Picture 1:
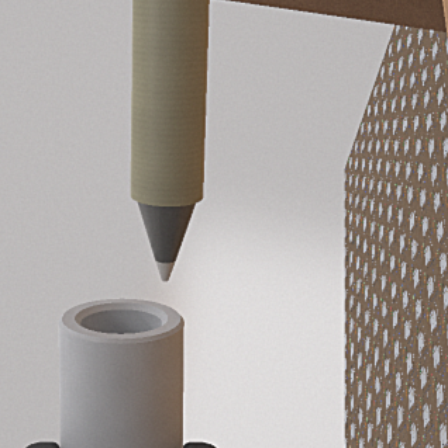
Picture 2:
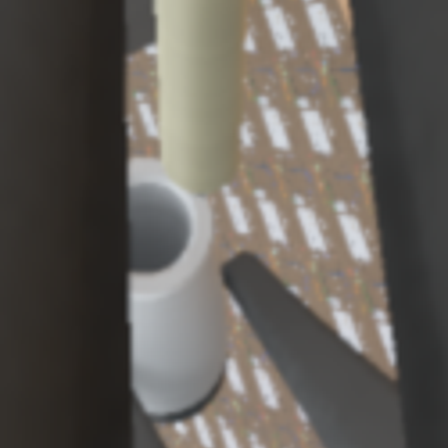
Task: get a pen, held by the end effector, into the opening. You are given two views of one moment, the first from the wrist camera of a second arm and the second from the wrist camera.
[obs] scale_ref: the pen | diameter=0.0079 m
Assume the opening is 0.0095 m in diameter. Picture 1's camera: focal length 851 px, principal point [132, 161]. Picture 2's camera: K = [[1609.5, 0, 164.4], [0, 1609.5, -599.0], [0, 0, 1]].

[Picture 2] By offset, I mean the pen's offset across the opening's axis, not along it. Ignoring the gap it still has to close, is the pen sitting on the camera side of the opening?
Yes

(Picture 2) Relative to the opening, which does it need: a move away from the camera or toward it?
away

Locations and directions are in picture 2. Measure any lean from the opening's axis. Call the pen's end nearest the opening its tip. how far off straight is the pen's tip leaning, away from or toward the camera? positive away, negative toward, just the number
+4°

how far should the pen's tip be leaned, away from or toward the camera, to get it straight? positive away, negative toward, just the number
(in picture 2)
-4°

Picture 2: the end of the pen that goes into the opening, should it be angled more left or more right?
right

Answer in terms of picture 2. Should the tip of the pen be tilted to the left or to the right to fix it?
The tip should be tilted to the right.
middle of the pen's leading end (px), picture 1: [165, 280]
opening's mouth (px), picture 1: [121, 317]
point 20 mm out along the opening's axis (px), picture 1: [121, 146]
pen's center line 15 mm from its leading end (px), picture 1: [167, 148]
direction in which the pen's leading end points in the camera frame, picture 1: [-0.01, 0.97, 0.24]
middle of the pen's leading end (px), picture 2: [200, 196]
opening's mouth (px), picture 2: [145, 224]
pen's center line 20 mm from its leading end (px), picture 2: [201, 102]
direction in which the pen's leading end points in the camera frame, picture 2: [0.01, 0.76, 0.65]
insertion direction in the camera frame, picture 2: [0.07, 0.80, 0.60]
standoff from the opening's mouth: 5.5 mm
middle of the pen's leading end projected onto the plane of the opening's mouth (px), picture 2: [203, 223]
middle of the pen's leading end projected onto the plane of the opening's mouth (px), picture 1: [164, 327]
